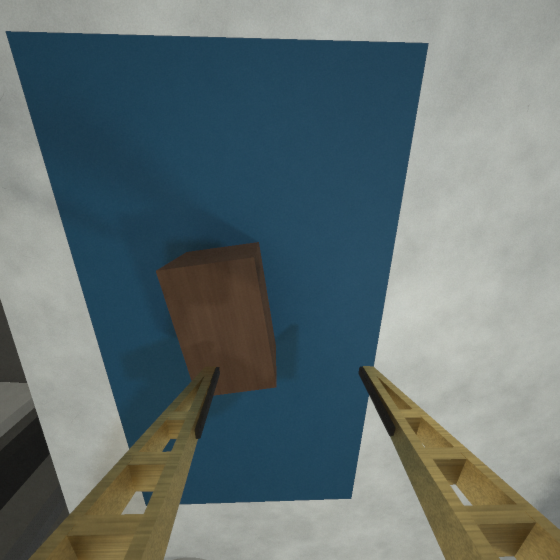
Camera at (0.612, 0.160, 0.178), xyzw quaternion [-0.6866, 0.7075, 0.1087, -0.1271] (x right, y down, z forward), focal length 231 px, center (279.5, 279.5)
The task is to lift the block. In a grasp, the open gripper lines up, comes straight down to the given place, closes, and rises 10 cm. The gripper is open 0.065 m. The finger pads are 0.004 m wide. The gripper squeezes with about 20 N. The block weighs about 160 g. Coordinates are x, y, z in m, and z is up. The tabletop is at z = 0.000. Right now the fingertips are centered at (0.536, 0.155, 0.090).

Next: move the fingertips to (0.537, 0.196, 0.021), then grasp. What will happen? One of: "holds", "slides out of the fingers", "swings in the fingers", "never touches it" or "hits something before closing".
holds

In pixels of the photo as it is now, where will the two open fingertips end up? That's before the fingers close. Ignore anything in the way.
(184, 306) and (272, 307)

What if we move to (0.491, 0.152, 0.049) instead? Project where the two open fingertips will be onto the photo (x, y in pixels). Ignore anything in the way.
(243, 380) and (336, 380)

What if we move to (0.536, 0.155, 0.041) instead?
(235, 318) and (332, 319)

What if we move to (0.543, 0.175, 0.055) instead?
(197, 320) and (305, 321)

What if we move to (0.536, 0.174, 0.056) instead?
(199, 331) and (307, 332)

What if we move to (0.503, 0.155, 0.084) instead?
(229, 412) and (349, 411)

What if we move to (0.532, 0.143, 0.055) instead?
(251, 335) and (356, 335)

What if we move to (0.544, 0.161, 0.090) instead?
(203, 357) and (345, 357)

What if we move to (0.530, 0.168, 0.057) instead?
(210, 341) and (316, 341)
